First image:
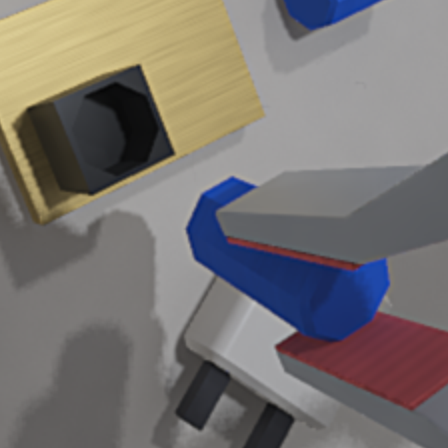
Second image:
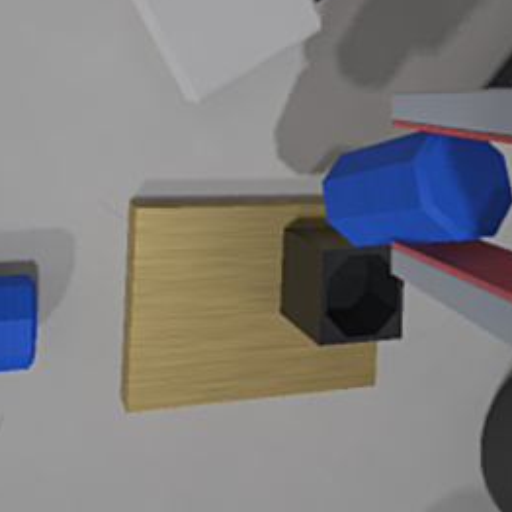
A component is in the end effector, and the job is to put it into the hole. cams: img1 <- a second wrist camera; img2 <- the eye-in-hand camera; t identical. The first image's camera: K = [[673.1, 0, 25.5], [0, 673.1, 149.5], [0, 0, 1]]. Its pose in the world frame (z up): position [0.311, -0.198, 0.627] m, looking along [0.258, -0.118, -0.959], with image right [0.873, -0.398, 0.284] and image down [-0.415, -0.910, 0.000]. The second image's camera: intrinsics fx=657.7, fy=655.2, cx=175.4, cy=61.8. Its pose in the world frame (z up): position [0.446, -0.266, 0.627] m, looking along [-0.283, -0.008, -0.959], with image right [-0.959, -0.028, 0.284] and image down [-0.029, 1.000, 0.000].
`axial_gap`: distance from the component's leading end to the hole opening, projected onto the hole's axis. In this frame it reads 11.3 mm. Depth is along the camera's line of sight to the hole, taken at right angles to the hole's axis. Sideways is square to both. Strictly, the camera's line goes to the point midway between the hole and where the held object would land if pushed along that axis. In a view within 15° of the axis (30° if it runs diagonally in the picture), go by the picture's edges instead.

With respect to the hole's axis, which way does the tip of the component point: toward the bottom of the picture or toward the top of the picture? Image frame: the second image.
Down

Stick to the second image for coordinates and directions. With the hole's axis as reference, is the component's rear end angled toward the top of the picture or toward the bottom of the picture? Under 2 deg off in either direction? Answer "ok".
Up

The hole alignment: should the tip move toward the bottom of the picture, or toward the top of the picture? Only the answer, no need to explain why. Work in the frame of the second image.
Down

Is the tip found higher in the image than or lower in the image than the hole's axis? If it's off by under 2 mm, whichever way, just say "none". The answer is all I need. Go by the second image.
Higher

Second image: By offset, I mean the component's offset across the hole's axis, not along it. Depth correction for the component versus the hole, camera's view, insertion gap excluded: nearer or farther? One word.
farther

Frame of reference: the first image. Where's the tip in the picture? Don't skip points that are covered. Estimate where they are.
[222, 220]

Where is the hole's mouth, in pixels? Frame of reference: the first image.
[116, 128]

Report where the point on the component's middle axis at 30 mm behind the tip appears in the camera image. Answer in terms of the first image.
[345, 289]

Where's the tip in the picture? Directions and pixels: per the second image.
[360, 198]

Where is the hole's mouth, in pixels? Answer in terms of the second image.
[363, 295]

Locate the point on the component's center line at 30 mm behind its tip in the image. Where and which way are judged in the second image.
[465, 180]

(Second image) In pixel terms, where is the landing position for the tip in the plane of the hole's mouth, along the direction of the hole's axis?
[331, 188]

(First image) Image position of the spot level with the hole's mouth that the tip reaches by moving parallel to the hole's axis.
[192, 215]
